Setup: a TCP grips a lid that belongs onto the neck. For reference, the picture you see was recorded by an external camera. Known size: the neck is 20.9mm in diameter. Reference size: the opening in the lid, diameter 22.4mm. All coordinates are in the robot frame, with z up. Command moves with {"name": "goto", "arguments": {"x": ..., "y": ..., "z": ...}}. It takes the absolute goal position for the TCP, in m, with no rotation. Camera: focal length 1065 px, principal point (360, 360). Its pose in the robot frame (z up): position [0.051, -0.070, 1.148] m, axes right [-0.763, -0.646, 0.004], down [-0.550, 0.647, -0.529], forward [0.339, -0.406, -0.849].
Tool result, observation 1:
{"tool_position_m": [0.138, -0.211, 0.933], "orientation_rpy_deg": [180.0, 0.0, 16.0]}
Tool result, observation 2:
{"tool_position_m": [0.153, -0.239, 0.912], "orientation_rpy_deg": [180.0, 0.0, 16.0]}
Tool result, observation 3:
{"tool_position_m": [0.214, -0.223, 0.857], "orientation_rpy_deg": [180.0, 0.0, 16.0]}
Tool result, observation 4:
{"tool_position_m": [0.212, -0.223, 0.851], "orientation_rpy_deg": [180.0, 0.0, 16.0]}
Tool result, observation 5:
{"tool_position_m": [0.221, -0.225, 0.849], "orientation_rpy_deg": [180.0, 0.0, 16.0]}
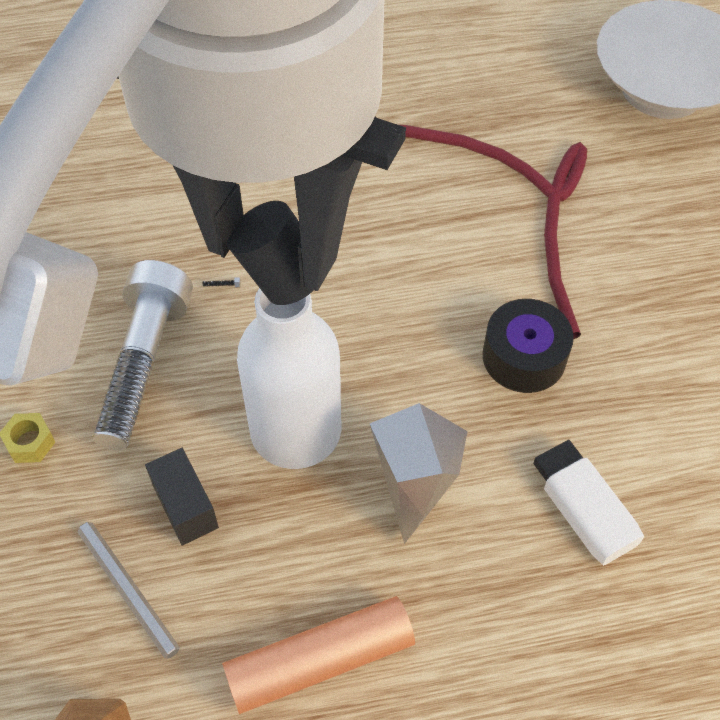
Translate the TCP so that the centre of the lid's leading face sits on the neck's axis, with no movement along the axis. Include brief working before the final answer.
Now at [0.221, -0.225, 0.849]
Move by [0.004, 0.004, 0.000]
x: 0.221 + 0.004 = 0.225
y: -0.225 + 0.004 = -0.221
z: 0.849 + 0.000 = 0.849
Answer: {"name": "goto", "arguments": {"x": 0.225, "y": -0.221, "z": 0.849}}
